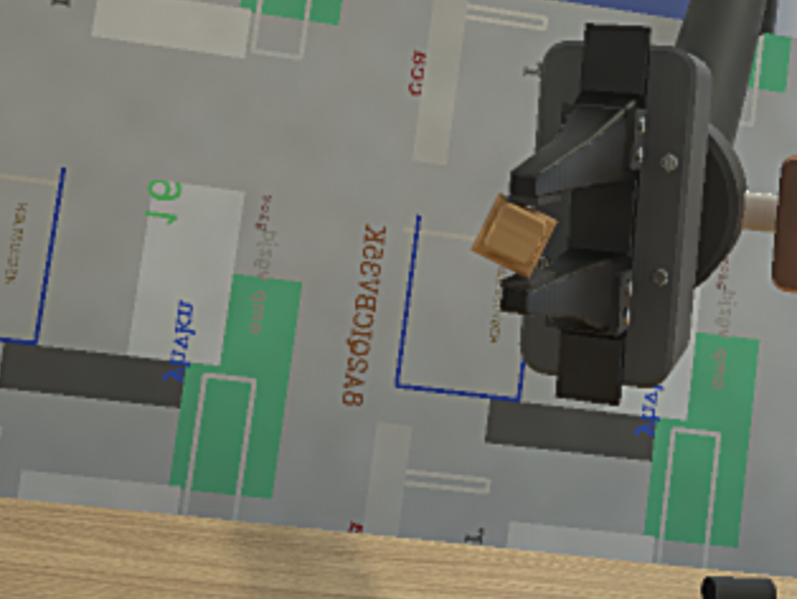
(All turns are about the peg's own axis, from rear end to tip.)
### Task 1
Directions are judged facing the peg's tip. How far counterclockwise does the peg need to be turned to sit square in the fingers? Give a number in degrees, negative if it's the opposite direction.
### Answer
22
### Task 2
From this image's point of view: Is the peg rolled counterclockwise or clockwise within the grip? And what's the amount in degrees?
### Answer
22 degrees clockwise
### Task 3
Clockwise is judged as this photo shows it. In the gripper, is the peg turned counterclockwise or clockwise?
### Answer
Clockwise
